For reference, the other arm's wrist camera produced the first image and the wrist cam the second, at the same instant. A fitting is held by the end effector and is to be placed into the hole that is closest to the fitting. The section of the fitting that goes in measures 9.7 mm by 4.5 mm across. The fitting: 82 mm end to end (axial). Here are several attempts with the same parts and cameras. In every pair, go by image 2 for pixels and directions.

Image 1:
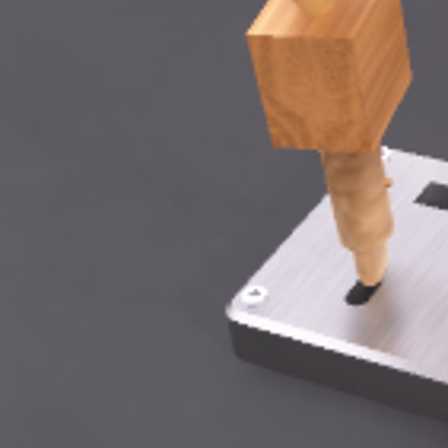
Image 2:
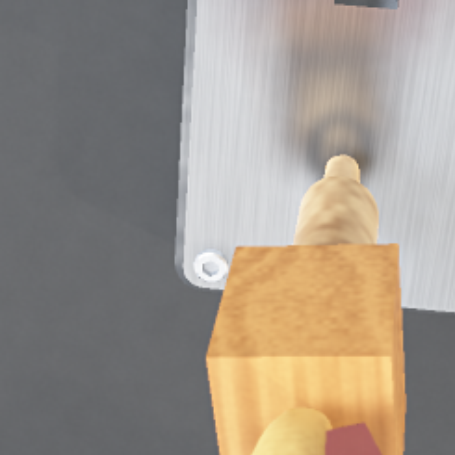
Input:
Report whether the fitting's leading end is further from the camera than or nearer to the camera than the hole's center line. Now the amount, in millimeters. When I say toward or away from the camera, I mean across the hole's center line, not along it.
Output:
Nearer, 4.7 mm

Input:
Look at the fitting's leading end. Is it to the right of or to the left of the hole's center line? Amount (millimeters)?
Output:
Right, 0.3 mm

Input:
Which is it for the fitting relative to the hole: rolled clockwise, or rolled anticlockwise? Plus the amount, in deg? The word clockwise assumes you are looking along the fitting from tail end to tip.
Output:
Anticlockwise, 9°

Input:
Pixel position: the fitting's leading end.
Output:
(344, 180)

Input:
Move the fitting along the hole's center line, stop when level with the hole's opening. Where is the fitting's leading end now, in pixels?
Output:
(344, 178)

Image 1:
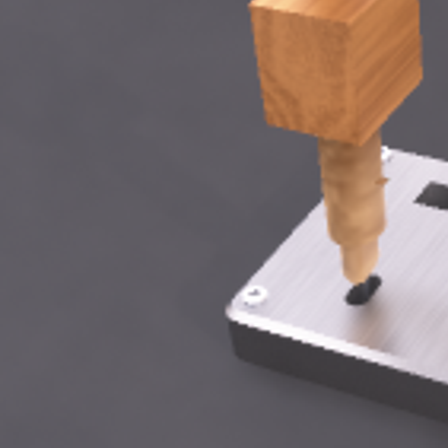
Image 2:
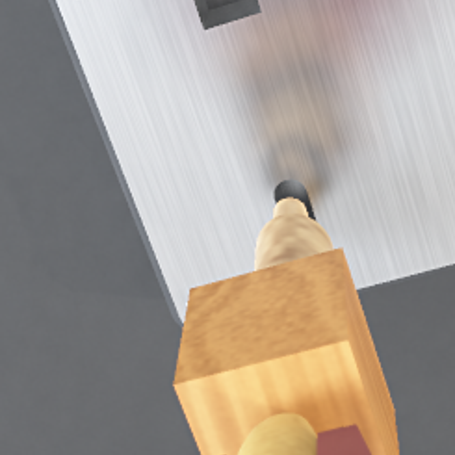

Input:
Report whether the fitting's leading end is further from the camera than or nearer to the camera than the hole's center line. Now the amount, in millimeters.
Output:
0.0 mm

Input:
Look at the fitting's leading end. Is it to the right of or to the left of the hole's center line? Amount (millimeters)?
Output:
0.0 mm

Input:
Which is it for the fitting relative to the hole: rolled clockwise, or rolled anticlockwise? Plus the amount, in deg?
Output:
0°

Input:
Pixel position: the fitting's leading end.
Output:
(295, 223)

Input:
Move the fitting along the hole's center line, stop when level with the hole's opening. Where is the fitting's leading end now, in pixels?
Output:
(295, 210)

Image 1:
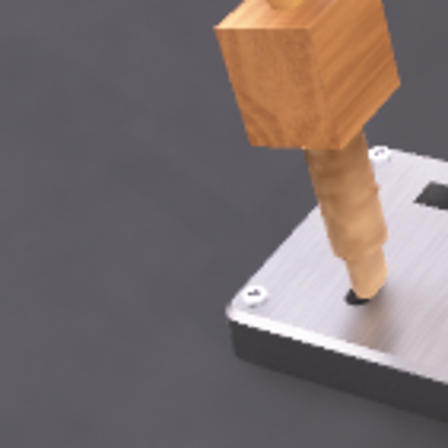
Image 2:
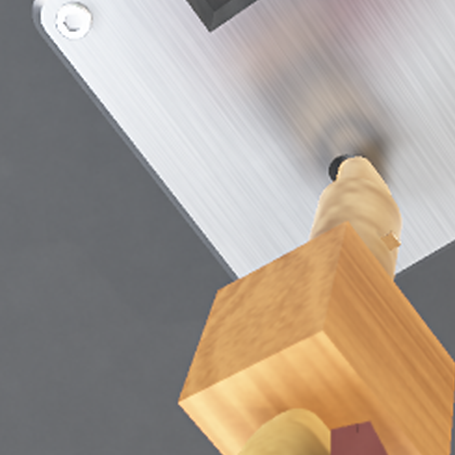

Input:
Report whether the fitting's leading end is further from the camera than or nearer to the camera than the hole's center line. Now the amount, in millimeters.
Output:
Nearer, 1.0 mm

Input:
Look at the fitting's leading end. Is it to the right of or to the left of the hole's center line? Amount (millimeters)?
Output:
Right, 1.6 mm

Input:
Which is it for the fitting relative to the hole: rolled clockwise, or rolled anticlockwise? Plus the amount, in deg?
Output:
Anticlockwise, 1°

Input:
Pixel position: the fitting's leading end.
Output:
(367, 180)

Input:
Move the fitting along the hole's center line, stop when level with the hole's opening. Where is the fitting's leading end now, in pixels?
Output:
(367, 176)

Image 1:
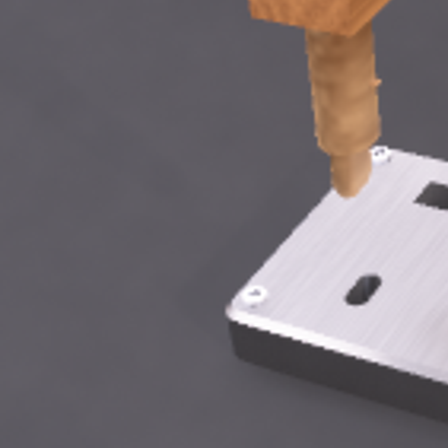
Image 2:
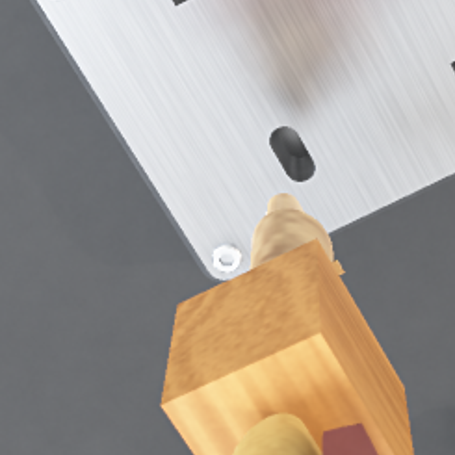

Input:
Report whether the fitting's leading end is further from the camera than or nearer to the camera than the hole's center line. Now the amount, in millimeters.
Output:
0.0 mm

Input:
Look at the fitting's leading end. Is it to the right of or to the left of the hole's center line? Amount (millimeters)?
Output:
0.0 mm

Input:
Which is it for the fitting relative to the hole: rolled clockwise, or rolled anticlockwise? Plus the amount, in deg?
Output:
0°

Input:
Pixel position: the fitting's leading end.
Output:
(292, 216)

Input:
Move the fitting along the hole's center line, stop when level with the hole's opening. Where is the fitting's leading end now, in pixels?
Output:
(292, 154)

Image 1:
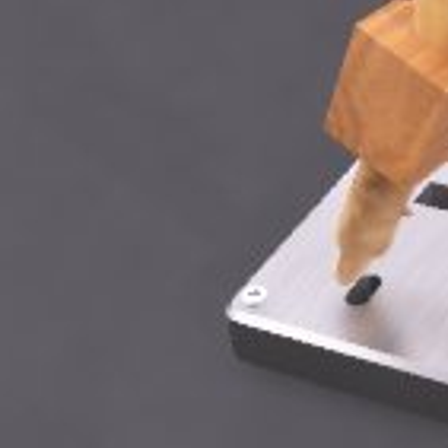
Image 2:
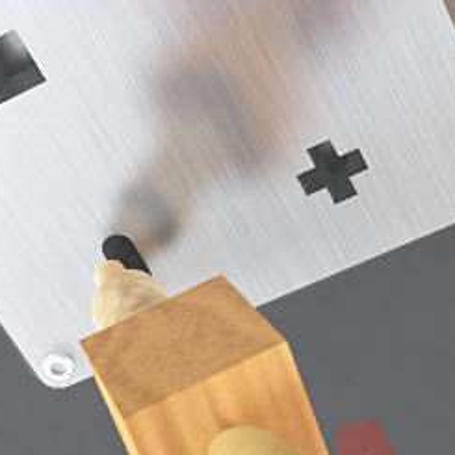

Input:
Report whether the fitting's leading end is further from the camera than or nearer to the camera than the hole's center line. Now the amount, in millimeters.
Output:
Further, 1.9 mm

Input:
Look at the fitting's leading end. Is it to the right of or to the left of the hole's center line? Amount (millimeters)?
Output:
Left, 1.4 mm

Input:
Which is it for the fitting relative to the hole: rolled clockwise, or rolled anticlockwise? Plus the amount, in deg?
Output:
Clockwise, 9°

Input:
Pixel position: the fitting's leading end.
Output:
(113, 285)

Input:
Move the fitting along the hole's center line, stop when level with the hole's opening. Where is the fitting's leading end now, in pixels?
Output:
(115, 272)
